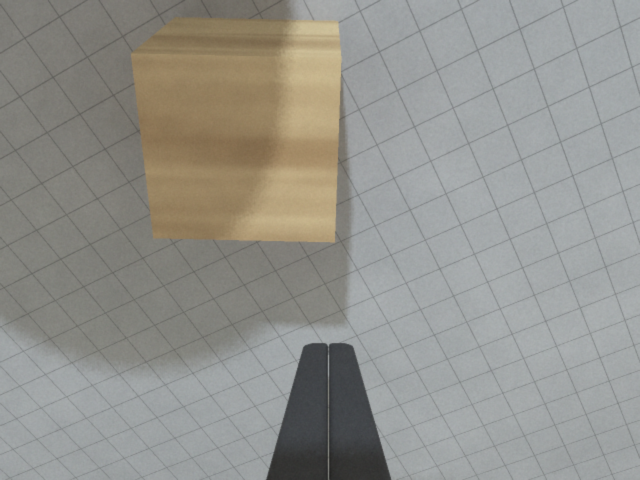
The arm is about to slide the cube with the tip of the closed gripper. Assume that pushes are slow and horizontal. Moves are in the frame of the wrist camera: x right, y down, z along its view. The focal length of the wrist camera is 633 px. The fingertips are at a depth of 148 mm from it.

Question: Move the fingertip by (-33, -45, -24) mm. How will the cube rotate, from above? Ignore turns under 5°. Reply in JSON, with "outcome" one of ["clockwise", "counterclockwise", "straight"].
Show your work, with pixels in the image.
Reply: The push goes from (328, 350) to (158, 143).
In the image, it goes mostly up.
The center of mass is at (250, 123). Projected to the push's height, it's at (248, 131).
The push's line passes left of the center of mass.
Pushing up, left of the center of mass, turns it clockwise.
Answer: {"outcome": "clockwise"}
